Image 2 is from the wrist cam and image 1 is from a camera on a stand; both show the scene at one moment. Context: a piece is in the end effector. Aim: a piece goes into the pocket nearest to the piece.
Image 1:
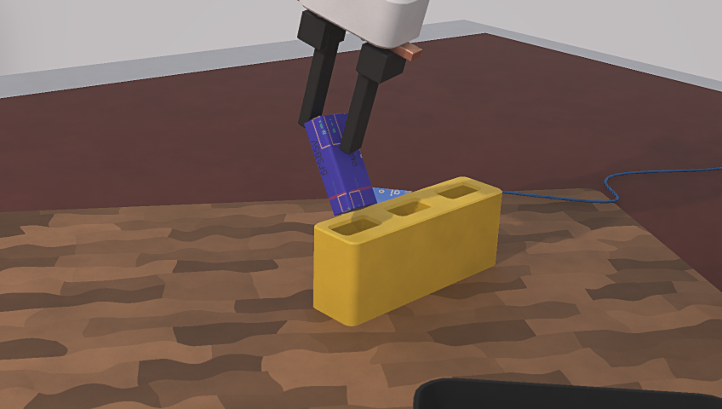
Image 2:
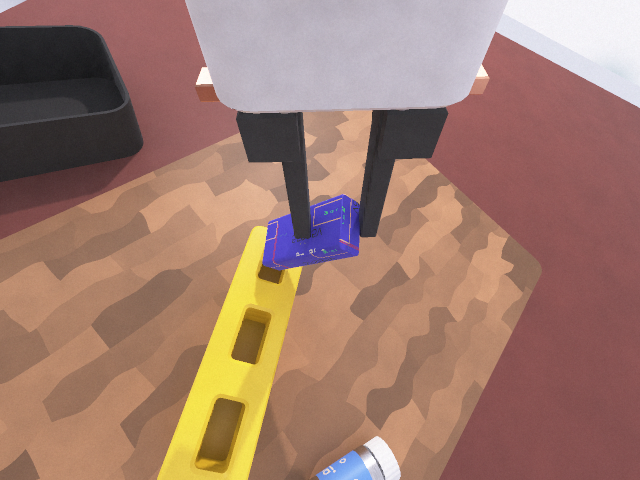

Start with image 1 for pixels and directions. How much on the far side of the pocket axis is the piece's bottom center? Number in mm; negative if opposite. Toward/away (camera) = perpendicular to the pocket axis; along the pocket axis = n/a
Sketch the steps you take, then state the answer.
Image 1: bottom at [356, 209], pocket at [355, 225]
Image 2: bottom at [274, 245], pocket at [275, 259]
Let g be the gap along the axis, d the offset away from image 1's camera, and s the offset to the right in image 1
s ≈ 0.2 mm
In image 1 it looks 10.6 mm out along the axis: 0.92 g + 0.39 d = 10.6
In image 2 it looks 8.6 mm out along the axis: 0.41 g - 0.6 d - 0.69 s = 8.6
Solving: g = 13.7 mm, d = -5.2 mm
Answer: -5.2

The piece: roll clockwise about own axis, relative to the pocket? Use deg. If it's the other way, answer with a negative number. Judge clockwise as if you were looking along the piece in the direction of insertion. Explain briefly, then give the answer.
Across its bottom, its midline runs from [347, 212] to [364, 206]
Matched to the pocket, that would run from [349, 212] to [363, 206]
So it's rolled about 12° counterclockwise
Answer: -12

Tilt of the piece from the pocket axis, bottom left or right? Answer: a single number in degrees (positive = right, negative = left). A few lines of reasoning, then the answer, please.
Bottom at [356, 209]
50 mm back along its center line: [333, 140]
If it were straight, that would be at [358, 139]
The difference has a component of 25.8 px left
At about 1.49 px/mm, that's 25.8 / 1.49 = 17.3 mm
Its top leans asin(17.3 / 50) = 20° that way, so its bottom points right
Answer: 20

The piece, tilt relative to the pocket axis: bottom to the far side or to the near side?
near side
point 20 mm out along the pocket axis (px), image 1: [356, 198]
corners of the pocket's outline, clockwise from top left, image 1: [329, 227], [363, 215], [381, 223], [346, 235]
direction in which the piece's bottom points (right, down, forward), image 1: [0.32, 0.95, -0.06]
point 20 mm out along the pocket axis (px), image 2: [280, 247]
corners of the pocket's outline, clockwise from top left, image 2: [270, 236], [292, 243], [281, 283], [257, 276]
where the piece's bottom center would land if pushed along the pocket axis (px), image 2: [271, 253]
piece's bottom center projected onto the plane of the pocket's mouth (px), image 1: [355, 228]
